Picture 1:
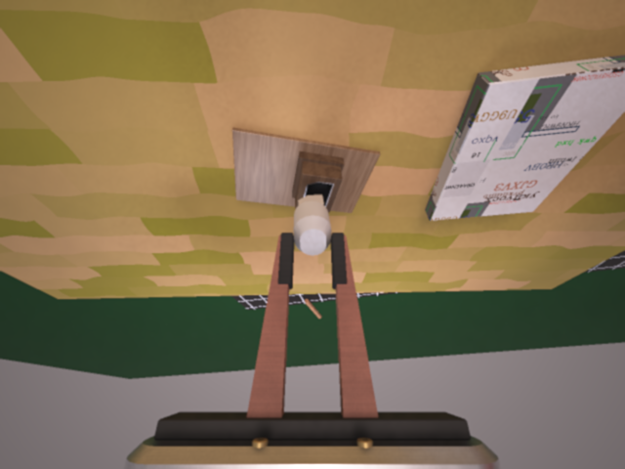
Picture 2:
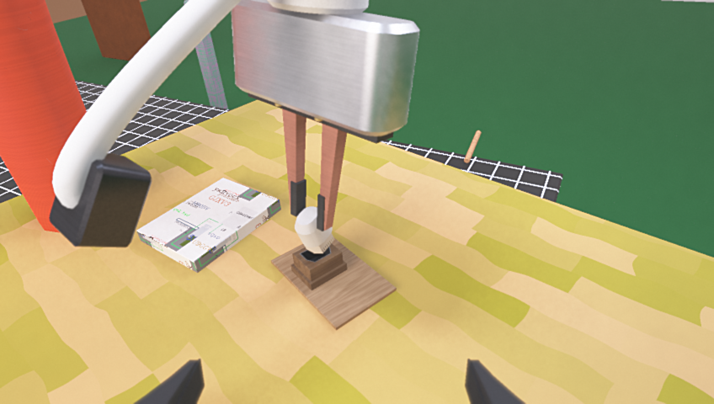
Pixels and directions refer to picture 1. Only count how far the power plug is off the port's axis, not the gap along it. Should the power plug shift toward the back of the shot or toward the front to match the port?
Toward the front
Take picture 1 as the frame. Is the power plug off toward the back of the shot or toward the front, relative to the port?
Toward the back
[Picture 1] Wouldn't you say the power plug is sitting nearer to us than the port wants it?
No
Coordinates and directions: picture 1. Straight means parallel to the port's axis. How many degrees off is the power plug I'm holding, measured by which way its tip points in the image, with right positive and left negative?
-2°
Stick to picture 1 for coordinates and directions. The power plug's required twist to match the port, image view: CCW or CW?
CW
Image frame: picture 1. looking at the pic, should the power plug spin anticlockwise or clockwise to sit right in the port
clockwise
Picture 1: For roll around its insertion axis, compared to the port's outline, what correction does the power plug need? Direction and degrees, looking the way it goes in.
Clockwise 12°
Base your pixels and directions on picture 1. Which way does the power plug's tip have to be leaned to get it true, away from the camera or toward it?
Toward
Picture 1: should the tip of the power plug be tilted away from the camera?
no
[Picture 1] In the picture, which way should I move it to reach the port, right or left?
right
